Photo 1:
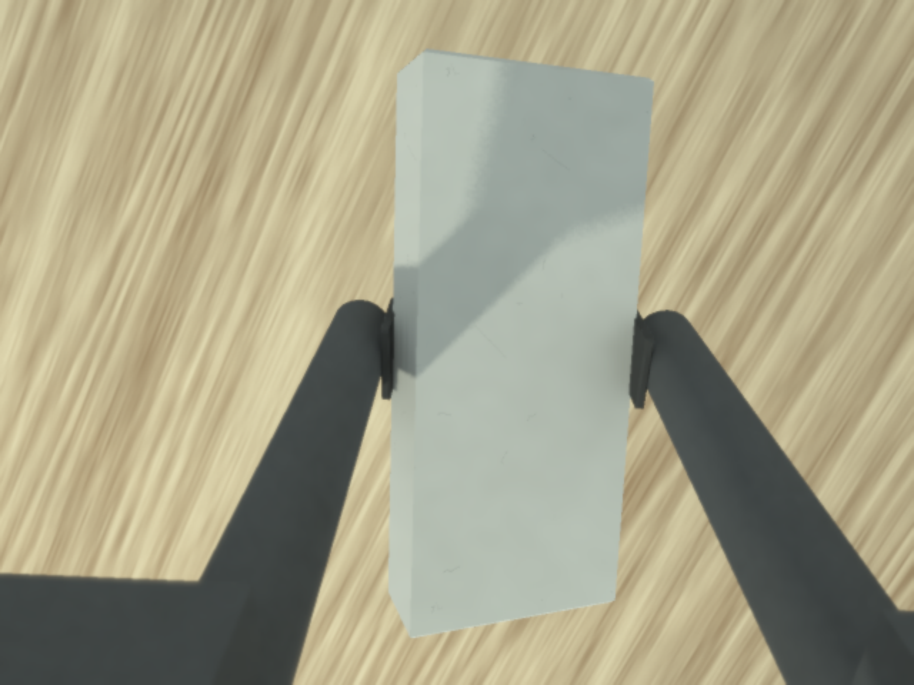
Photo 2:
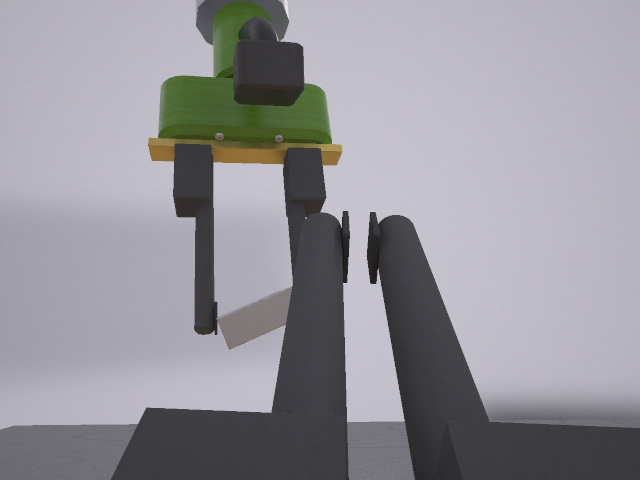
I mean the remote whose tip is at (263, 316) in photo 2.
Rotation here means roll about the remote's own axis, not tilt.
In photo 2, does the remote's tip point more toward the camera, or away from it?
Toward
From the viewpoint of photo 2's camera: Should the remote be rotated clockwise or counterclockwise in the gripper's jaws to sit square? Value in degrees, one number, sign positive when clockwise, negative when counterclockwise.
21
